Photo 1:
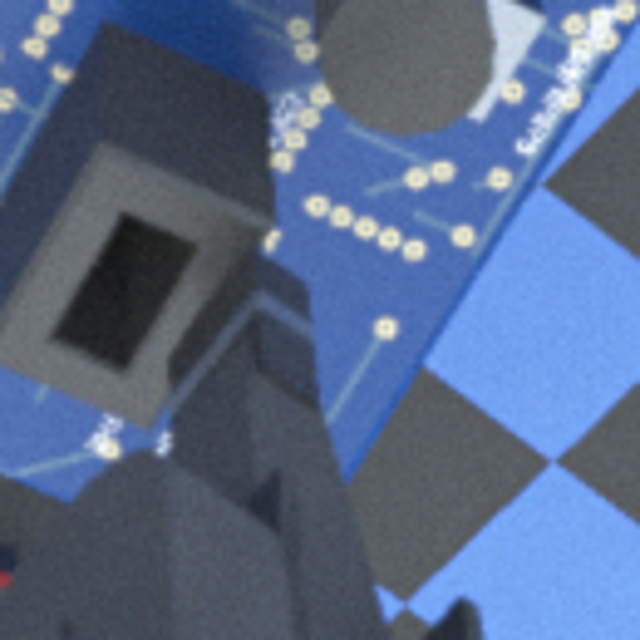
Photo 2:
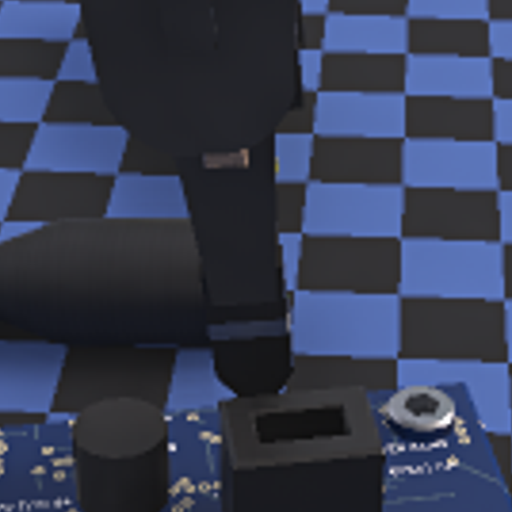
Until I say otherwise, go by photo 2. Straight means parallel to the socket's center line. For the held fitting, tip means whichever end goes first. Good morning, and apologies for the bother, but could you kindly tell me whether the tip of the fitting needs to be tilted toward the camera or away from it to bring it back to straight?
Toward
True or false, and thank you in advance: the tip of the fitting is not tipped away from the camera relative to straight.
False
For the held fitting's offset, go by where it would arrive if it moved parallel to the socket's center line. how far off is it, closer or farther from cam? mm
farther, 3.4 mm
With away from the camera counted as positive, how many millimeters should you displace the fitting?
-3.4 mm
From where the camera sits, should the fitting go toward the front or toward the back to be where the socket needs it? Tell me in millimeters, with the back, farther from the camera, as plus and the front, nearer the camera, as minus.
-3.4 mm
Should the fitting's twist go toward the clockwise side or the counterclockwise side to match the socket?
counterclockwise
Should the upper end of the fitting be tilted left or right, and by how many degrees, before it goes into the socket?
Right, 5 degrees
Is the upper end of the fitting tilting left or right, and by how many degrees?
Left, 5 degrees
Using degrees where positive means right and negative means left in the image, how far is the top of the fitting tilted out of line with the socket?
-5°
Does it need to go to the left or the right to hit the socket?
right
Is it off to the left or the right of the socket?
left
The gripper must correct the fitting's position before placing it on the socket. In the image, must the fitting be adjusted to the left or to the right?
To the right
